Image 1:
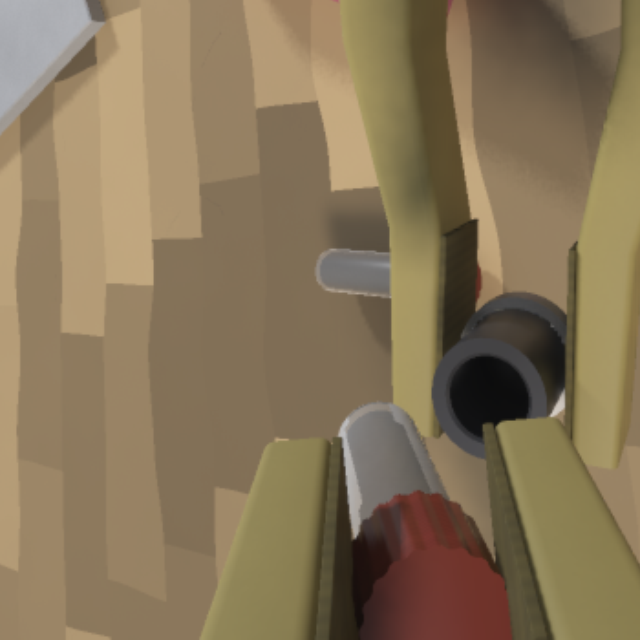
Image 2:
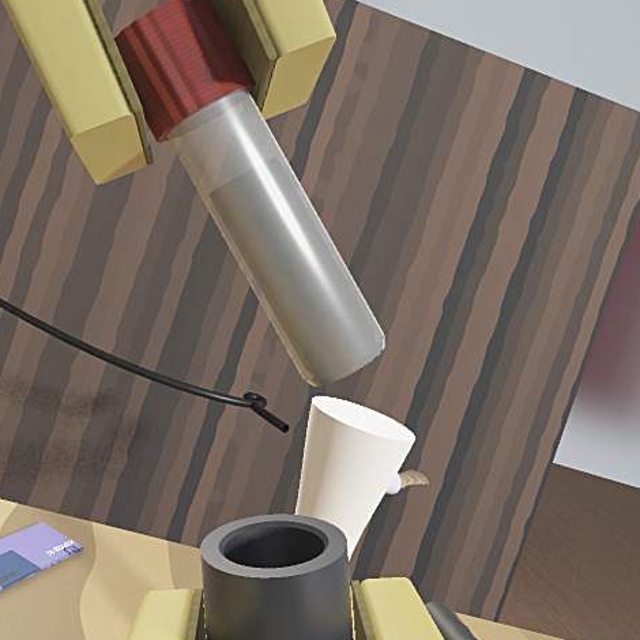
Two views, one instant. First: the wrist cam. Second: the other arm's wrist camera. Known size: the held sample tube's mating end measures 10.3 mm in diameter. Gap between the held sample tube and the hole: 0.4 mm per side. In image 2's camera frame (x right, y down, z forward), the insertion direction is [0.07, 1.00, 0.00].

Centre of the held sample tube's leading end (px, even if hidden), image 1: (377,442)
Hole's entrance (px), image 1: (488,398)
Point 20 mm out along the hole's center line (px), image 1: (451,446)
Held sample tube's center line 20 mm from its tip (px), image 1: (399,510)
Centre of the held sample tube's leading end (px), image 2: (347,363)
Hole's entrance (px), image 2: (273,542)
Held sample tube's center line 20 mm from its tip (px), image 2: (260,207)
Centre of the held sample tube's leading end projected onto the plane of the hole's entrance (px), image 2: (358,532)
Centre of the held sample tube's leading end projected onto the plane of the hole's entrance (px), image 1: (421,399)
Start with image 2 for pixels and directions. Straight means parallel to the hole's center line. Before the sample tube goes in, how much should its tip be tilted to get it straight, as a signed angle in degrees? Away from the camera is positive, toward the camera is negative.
-2.5°
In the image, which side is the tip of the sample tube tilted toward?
Right
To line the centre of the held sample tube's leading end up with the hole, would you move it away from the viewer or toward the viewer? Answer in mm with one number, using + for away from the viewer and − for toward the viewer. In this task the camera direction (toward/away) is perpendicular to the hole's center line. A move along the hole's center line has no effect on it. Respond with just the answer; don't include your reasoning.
-2
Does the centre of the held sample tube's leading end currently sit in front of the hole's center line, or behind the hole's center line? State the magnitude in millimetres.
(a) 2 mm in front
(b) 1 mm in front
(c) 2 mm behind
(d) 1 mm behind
c
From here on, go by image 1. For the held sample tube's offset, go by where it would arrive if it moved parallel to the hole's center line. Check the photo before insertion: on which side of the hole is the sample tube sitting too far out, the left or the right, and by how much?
The left, 10 mm
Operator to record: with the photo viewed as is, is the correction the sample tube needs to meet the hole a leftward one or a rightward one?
Rightward
